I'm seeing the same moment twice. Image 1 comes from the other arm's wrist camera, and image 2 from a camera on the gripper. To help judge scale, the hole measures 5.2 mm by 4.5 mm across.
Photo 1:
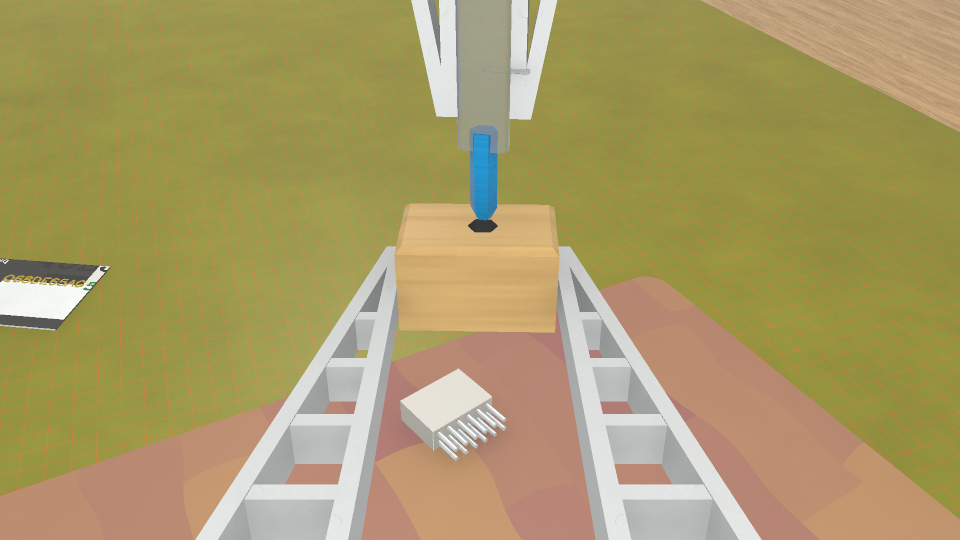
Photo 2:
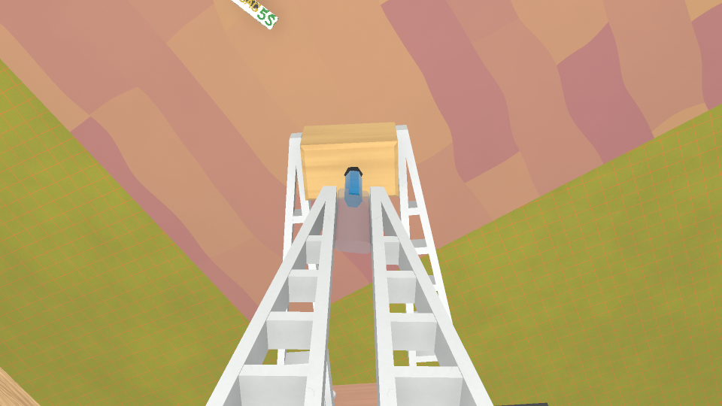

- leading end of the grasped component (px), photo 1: [483, 216]
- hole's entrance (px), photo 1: [482, 225]
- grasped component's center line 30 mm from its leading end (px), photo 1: [483, 35]
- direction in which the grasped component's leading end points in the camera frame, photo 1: [0.00, 0.84, 0.54]
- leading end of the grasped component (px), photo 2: [353, 174]
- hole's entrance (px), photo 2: [353, 174]
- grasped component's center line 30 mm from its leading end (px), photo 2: [352, 229]
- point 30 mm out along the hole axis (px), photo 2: [352, 229]
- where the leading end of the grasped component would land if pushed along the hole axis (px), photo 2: [353, 172]
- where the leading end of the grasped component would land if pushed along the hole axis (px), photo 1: [483, 224]

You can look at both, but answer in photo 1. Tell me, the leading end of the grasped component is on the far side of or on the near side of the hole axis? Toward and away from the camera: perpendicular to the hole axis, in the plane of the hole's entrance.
far side

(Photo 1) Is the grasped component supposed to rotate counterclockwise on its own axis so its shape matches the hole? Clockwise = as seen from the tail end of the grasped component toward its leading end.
yes

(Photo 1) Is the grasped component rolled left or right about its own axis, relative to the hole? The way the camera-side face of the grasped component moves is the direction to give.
left

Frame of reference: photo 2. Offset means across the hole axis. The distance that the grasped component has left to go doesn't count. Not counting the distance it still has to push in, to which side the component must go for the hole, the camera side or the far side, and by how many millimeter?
To the far side, 1 mm.

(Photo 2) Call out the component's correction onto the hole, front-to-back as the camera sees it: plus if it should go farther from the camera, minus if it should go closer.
+1 mm
